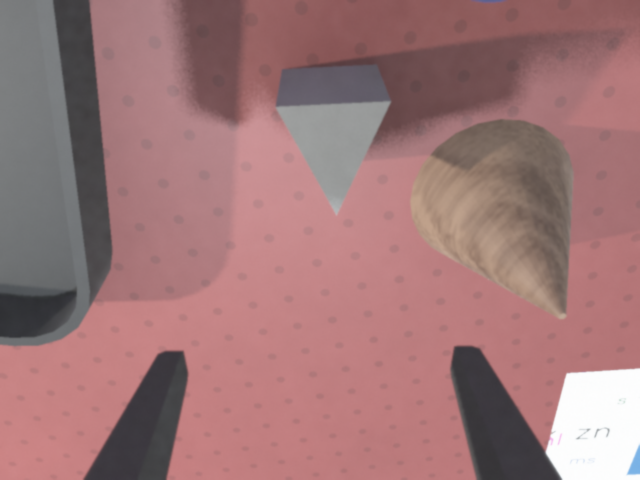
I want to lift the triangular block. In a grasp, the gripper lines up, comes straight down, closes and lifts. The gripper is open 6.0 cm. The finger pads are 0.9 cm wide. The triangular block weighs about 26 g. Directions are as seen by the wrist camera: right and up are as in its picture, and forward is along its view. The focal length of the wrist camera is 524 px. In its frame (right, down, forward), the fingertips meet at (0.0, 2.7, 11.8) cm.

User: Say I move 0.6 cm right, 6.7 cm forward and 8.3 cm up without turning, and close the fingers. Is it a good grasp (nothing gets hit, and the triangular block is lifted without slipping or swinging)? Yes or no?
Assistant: Yes
